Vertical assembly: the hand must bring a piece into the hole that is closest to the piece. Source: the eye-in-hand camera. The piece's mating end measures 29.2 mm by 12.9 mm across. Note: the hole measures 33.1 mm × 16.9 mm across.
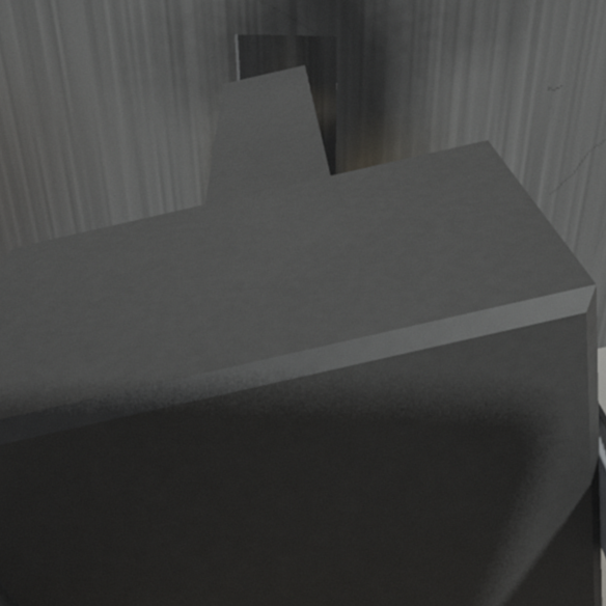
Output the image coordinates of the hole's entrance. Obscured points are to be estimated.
x=288, y=132

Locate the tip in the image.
x=286, y=159

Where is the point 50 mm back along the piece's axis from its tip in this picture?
x=301, y=339

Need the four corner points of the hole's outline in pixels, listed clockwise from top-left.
x=234, y=34, x=336, y=36, x=335, y=219, x=244, y=218

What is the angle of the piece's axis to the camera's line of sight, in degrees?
22 deg

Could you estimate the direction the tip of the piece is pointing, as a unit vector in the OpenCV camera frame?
[-0.11, -0.51, 0.85]

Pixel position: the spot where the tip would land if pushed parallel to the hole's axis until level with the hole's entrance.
x=289, y=140

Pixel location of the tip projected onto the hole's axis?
x=284, y=150

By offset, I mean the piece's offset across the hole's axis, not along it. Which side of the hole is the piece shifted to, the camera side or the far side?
The far side, 1.4 mm.

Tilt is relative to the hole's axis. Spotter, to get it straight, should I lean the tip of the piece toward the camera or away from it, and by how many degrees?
Away from the camera, 2°

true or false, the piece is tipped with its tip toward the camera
true

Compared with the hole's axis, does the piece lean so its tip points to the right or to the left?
Left

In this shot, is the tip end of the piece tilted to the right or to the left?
It's tilted to the left.

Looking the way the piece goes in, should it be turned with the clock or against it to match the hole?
With it

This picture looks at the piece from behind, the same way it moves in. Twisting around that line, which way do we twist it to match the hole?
Clockwise.
